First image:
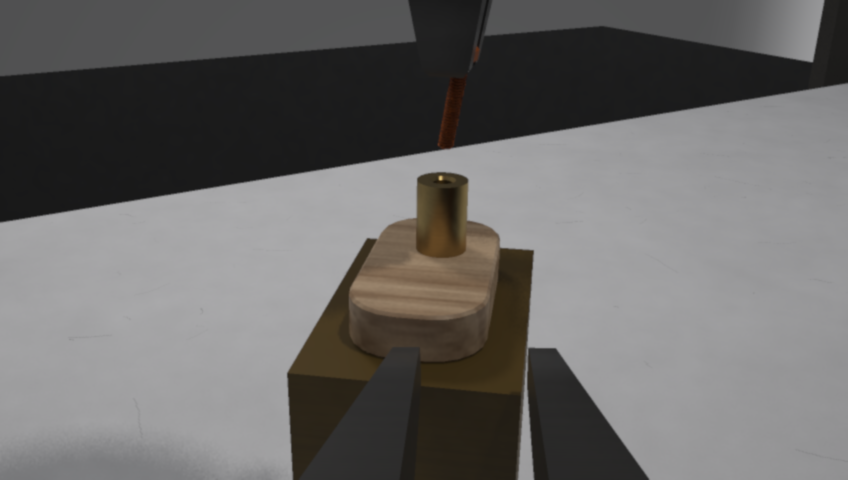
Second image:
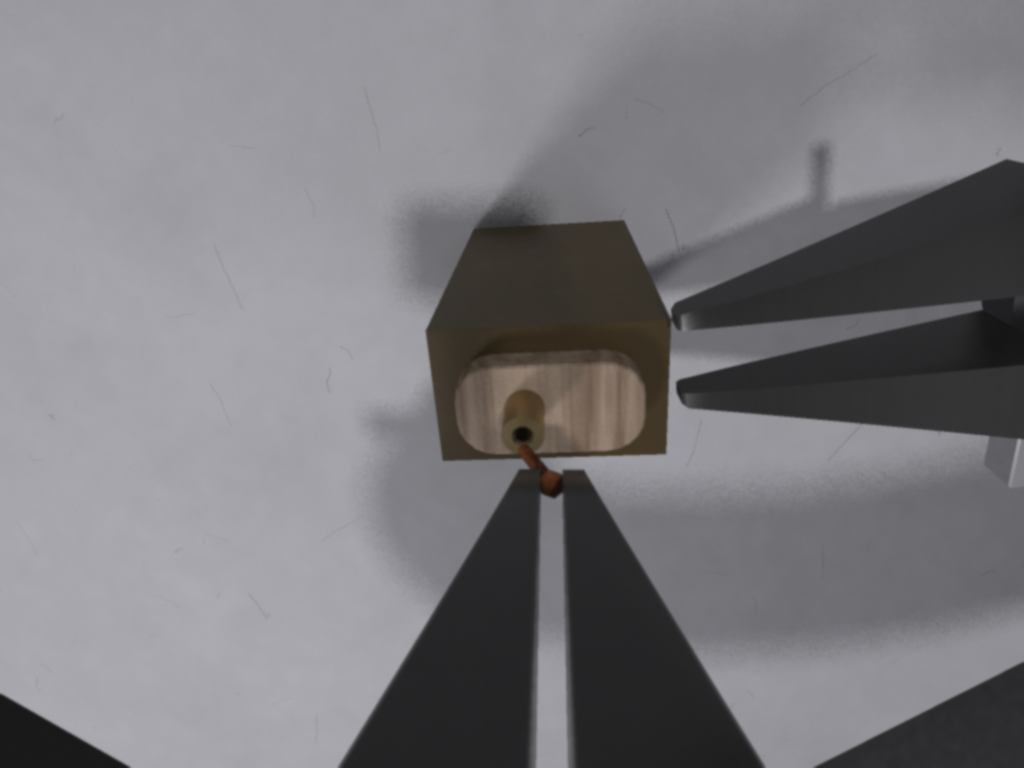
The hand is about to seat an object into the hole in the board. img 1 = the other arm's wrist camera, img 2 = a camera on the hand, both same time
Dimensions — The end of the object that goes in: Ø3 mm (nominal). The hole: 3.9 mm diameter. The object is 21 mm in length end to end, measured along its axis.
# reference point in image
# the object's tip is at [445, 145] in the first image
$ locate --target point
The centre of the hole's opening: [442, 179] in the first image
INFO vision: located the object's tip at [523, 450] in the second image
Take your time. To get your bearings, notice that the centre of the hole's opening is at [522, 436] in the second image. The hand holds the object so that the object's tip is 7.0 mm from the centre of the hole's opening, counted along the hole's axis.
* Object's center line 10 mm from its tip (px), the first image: [454, 100]
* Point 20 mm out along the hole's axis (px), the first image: [445, 76]
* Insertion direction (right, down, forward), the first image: [-0.01, 0.93, 0.37]
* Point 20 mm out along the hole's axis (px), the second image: [518, 485]
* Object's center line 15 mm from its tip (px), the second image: [544, 474]
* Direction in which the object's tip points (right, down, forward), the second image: [-0.25, -0.23, 0.94]
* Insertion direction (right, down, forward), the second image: [0.05, -0.43, 0.90]
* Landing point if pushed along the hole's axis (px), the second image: [524, 434]
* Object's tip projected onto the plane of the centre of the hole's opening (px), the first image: [444, 180]

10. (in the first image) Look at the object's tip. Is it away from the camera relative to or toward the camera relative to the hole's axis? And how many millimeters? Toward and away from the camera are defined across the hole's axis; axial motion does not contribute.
Toward, 0.6 mm

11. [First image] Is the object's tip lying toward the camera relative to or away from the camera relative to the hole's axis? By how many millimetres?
Toward, 0.6 mm

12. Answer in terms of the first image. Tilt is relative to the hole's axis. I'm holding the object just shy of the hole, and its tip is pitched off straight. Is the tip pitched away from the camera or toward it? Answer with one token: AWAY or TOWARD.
AWAY

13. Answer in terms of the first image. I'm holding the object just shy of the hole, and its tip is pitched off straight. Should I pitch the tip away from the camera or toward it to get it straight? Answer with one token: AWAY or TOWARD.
TOWARD

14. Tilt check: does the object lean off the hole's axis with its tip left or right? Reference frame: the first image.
Left

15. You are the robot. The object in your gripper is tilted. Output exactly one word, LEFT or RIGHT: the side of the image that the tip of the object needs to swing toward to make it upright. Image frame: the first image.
RIGHT

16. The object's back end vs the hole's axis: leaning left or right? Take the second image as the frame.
Right

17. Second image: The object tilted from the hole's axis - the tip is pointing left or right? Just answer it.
Left

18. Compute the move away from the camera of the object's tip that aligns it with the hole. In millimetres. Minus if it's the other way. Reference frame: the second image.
0.5
